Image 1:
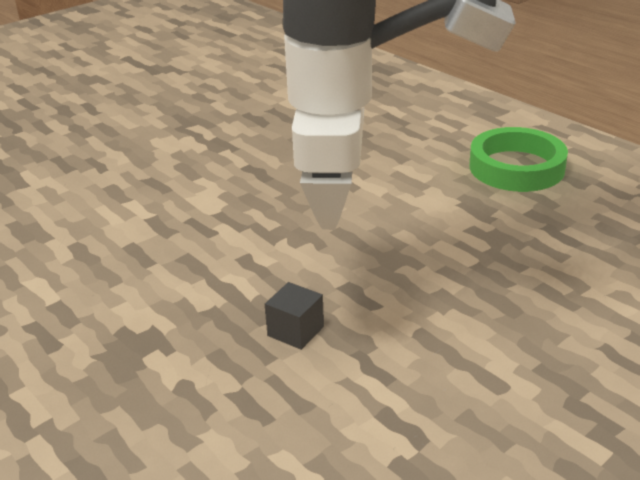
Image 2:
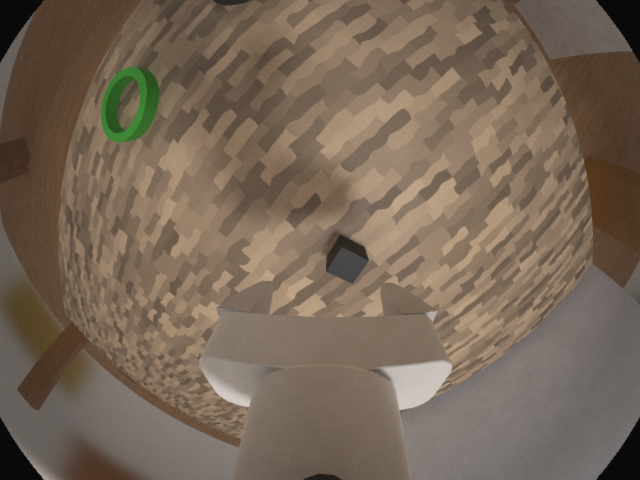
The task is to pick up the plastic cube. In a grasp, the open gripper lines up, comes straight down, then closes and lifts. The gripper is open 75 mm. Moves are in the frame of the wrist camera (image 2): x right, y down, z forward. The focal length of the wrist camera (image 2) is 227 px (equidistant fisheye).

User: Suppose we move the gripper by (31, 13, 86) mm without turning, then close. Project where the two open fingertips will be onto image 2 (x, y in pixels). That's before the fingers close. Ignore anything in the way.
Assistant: (317, 282) and (386, 282)

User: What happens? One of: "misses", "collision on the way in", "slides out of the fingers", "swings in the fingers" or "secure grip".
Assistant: misses

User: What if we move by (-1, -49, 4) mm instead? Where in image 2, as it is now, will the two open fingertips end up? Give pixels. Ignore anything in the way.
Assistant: (272, 215) and (378, 216)

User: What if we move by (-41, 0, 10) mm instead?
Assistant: (225, 281) and (322, 285)

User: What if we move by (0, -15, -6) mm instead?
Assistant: (270, 265) and (384, 267)

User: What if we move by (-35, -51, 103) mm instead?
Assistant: (261, 223) and (326, 223)

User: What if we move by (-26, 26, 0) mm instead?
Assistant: (240, 318) and (342, 323)

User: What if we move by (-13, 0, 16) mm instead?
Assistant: (260, 280) and (358, 282)

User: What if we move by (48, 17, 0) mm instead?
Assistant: (342, 309) and (439, 304)

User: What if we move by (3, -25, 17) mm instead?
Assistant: (280, 248) and (379, 249)
